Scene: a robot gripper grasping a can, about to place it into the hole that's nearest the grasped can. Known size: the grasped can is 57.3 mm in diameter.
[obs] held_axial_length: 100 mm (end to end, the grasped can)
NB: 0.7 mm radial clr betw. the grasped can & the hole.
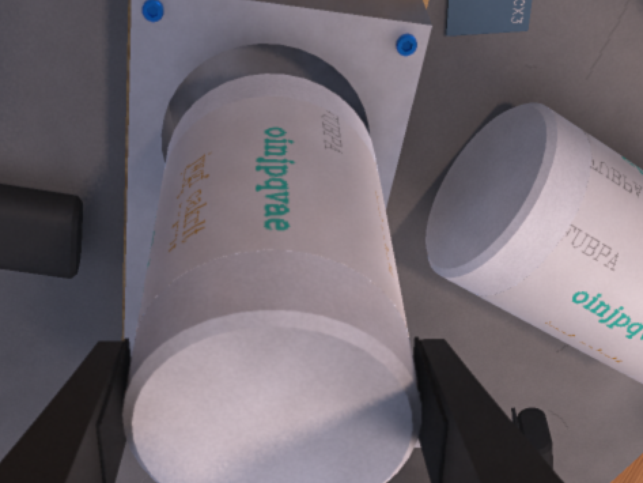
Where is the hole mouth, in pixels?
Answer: (266, 147)

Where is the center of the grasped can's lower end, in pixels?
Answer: (271, 171)

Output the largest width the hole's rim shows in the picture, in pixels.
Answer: 208

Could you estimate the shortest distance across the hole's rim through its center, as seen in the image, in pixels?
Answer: 190

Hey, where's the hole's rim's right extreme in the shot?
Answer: (369, 147)

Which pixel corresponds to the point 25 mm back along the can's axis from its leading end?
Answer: (271, 221)

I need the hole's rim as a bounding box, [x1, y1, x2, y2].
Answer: [161, 43, 369, 235]

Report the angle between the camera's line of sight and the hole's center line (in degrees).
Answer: 27.8

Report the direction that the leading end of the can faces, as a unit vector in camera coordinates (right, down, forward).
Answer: [-0.02, -0.68, 0.73]

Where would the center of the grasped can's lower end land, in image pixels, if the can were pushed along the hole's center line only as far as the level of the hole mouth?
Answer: (270, 153)

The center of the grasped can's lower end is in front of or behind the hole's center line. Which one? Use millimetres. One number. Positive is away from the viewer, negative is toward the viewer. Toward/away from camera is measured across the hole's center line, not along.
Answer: 2

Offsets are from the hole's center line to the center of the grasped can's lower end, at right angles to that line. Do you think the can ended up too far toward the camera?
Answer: No

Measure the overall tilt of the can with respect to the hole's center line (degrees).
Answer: 0.0
